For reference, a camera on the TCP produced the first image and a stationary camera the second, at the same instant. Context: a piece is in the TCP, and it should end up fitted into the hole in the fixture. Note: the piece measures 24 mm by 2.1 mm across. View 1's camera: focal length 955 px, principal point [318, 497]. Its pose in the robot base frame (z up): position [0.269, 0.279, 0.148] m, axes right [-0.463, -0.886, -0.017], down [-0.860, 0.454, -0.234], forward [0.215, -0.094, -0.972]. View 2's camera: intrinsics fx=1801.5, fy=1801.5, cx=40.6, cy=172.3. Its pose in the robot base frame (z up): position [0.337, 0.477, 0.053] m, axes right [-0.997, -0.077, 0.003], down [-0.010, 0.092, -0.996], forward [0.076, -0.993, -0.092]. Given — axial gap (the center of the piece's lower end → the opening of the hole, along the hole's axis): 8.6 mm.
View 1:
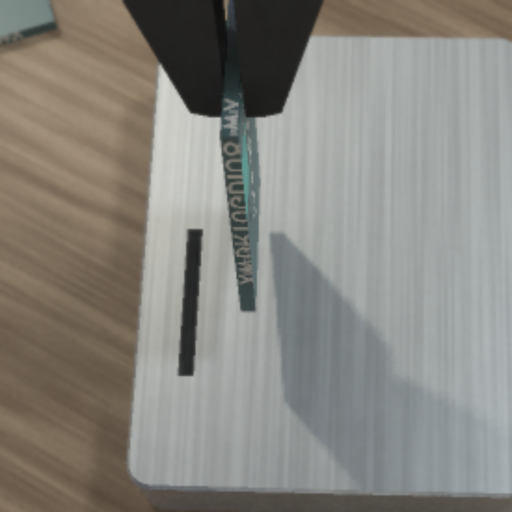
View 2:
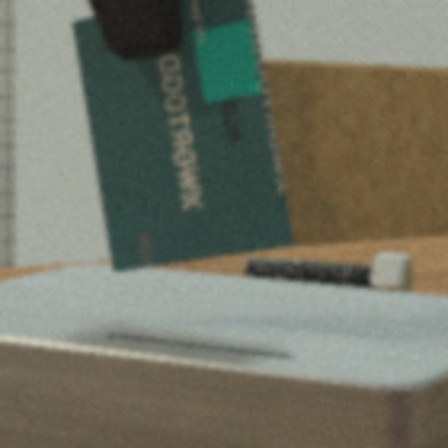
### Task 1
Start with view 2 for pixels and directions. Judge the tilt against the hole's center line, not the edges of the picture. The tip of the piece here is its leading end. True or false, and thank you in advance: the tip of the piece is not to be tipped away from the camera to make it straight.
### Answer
False
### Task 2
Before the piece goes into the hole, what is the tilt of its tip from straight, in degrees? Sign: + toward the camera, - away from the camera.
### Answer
+6.3°
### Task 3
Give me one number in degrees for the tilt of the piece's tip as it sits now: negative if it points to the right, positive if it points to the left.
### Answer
-10.1°
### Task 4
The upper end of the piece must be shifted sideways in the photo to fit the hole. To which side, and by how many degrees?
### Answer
Right, 10.1°
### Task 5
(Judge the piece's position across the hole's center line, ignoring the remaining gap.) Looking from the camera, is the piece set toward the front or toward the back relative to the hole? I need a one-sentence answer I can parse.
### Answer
It is set toward the back.
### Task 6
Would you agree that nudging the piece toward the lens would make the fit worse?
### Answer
No
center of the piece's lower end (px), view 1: [251, 244]
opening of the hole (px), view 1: [190, 300]
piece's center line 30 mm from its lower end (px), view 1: [234, 72]
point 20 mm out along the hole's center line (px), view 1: [168, 235]
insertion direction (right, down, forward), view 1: [0.02, 0.23, 0.97]
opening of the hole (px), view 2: [198, 345]
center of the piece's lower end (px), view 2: [201, 259]
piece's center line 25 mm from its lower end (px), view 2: [167, 57]
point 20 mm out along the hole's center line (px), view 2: [199, 174]
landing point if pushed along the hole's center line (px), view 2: [200, 329]
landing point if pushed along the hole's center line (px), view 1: [255, 272]
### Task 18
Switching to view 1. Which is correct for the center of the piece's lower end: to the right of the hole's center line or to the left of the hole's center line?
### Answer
right
